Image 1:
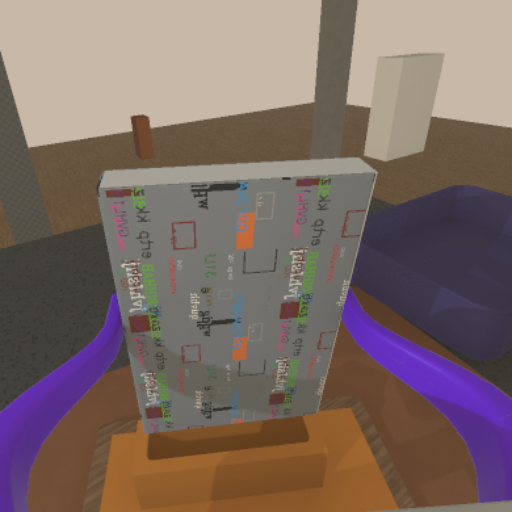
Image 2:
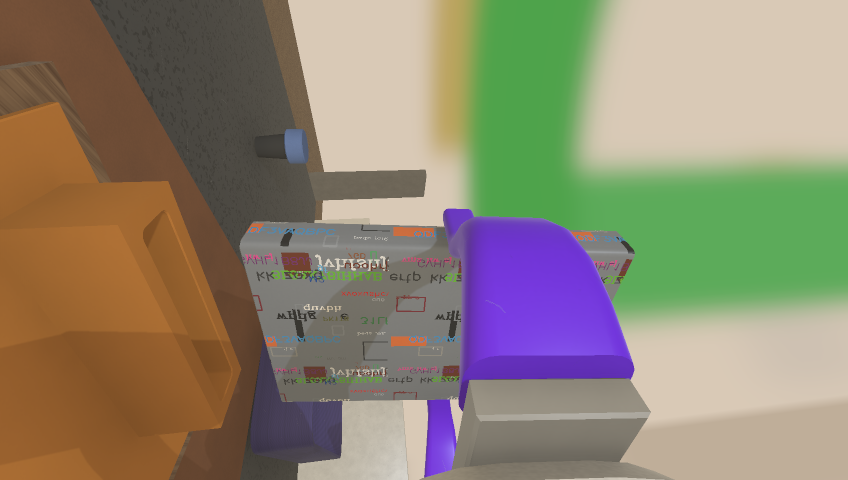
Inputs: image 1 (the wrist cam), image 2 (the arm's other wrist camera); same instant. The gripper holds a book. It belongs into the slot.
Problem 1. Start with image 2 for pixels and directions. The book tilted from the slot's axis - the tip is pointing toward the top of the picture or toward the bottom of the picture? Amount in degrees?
Up, 4.7 degrees
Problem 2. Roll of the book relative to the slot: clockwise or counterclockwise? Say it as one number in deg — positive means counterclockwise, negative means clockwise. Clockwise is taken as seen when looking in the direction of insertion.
1.3
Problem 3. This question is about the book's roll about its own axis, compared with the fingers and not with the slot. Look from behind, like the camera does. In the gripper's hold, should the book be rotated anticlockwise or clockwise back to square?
It should be rotated clockwise by 2.9 degrees.
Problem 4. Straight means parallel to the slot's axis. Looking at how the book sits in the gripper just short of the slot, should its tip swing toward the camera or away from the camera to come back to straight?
Its tip should swing 2.0° toward the camera.
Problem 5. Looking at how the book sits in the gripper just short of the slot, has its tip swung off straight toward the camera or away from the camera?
Its tip has swung 2.0° away from the camera.
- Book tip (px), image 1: (230, 409)
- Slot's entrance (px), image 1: (227, 435)
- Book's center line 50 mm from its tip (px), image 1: (232, 341)
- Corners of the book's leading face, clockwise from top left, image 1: (144, 405), (308, 387), (318, 414), (143, 434)
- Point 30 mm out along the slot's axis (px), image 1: (226, 398)
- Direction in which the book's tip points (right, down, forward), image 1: [0.01, 0.85, 0.52]
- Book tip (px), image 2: (269, 323)
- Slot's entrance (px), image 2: (197, 317)
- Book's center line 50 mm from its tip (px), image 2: (399, 323)
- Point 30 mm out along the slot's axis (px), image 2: (279, 311)
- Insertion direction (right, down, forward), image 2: [-0.99, 0.05, -0.13]
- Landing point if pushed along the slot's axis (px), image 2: (194, 329)
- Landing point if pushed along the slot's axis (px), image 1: (231, 443)
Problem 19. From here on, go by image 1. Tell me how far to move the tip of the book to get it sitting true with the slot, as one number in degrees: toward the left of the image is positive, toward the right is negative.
-2.4°
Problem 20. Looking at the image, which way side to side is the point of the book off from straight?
Left
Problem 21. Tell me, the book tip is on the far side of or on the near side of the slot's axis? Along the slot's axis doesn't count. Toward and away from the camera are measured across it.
Near side
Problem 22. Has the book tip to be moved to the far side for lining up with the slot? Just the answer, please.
Yes
